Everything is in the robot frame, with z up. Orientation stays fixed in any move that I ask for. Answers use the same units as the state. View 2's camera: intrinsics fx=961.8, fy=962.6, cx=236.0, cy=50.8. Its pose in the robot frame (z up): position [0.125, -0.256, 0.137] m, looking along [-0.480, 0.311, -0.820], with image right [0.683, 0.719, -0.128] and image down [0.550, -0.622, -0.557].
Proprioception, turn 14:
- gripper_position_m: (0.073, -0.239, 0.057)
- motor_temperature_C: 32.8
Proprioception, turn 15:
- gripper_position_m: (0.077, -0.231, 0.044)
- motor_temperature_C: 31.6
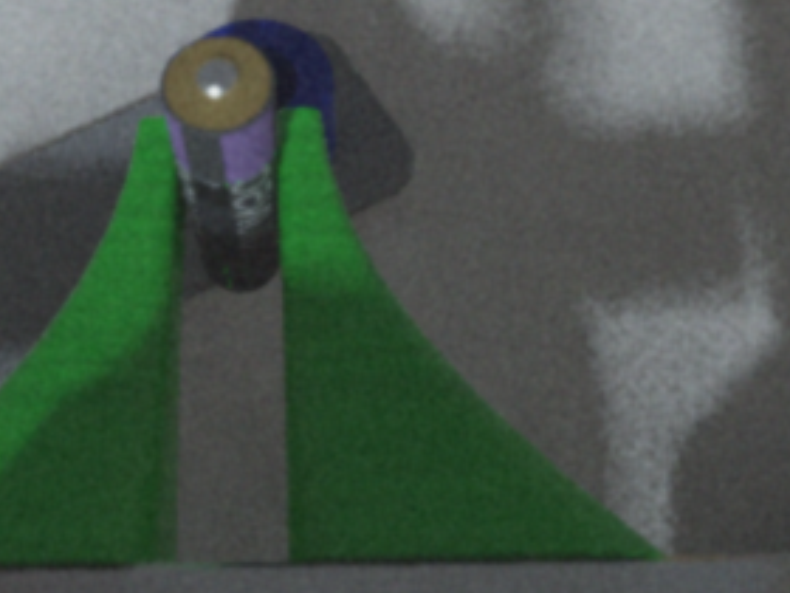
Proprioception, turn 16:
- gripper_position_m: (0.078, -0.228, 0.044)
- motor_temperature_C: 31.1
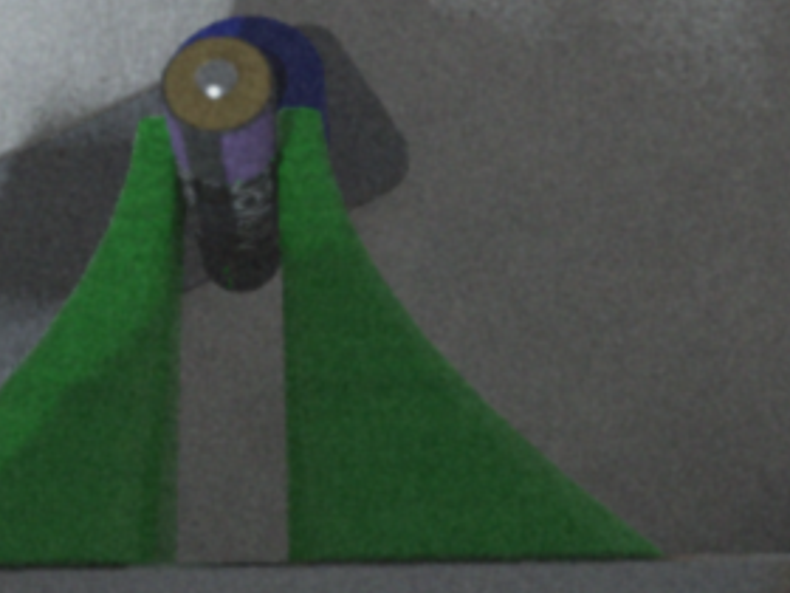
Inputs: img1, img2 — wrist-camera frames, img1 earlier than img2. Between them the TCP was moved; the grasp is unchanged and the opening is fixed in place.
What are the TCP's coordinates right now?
(0.078, -0.228, 0.044)
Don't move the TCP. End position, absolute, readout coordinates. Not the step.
(0.078, -0.228, 0.044)
